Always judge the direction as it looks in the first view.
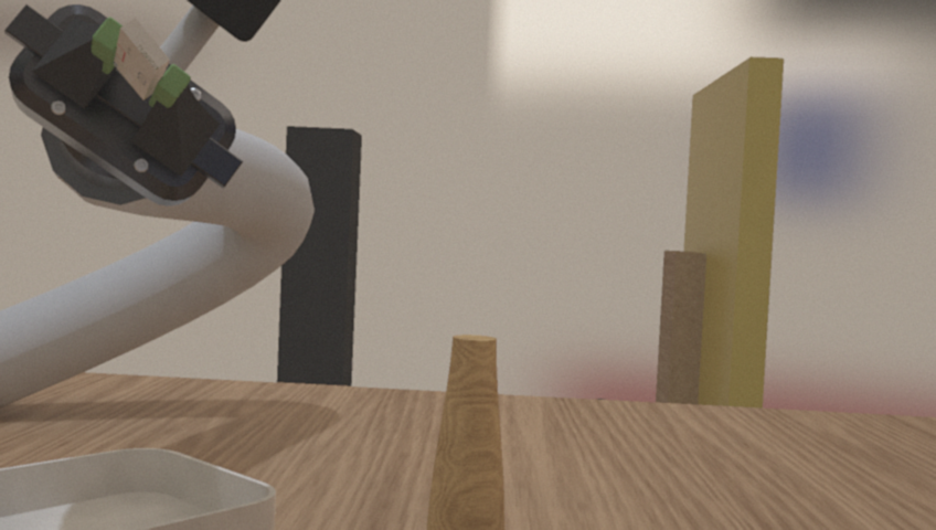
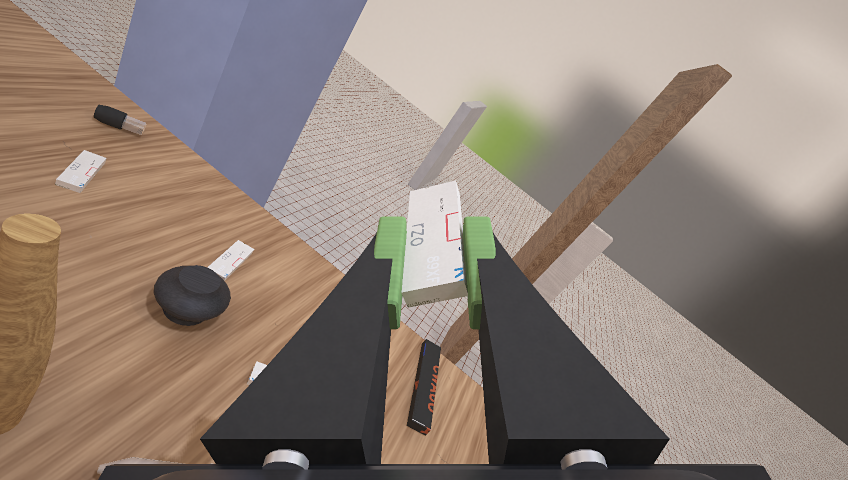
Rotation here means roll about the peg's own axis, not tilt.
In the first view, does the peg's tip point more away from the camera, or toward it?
toward
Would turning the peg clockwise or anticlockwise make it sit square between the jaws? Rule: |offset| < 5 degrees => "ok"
anticlockwise
